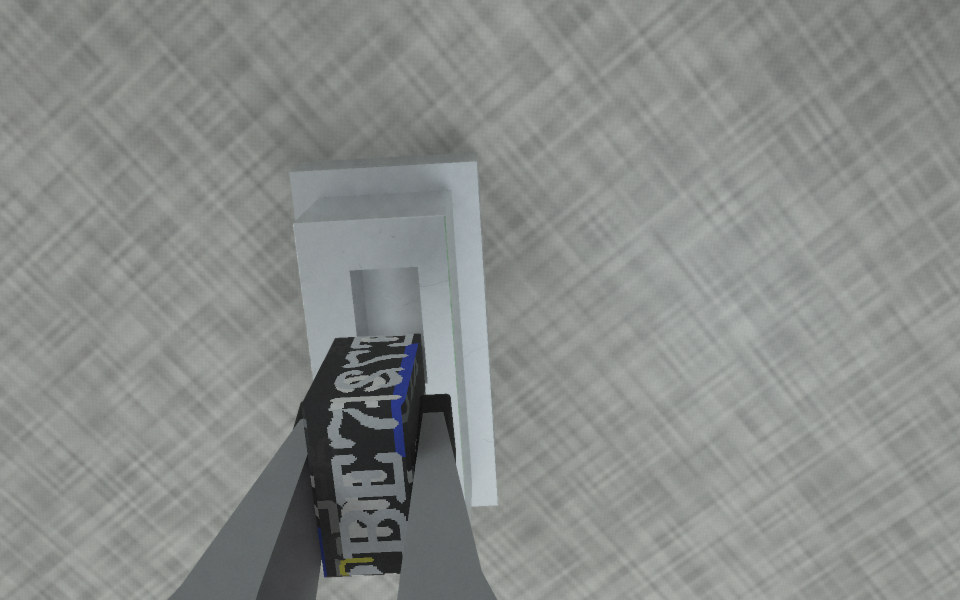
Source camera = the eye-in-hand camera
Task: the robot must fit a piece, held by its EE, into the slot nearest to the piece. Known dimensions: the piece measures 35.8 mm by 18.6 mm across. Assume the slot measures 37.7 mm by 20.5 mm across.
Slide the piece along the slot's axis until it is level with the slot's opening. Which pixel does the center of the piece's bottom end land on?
[413, 310]

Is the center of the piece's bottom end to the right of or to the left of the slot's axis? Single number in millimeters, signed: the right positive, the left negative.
5.4

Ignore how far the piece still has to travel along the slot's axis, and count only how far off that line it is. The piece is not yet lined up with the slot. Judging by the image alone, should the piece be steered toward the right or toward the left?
Toward the left

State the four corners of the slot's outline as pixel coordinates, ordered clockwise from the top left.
[349, 270], [417, 266], [427, 383], [362, 386]

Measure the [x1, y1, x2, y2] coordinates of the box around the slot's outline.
[349, 266, 427, 386]

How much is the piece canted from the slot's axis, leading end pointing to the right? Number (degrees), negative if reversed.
0

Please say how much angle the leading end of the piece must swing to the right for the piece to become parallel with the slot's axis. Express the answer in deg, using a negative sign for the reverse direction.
0

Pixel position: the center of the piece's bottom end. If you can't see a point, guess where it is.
[386, 409]

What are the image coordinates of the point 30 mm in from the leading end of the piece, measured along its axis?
[367, 476]

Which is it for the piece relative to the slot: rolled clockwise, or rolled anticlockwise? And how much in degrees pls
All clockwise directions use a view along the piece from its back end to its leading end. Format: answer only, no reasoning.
0 deg

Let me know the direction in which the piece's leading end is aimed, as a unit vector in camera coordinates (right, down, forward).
[0.00, -0.30, 0.95]

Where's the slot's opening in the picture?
[389, 328]

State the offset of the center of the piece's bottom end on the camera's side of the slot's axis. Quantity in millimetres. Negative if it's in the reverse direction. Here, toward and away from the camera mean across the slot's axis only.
7.7

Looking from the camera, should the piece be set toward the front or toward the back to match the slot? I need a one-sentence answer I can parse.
It should be set toward the back.

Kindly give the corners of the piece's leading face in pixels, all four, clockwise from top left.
[339, 339], [417, 335], [429, 476], [356, 479]
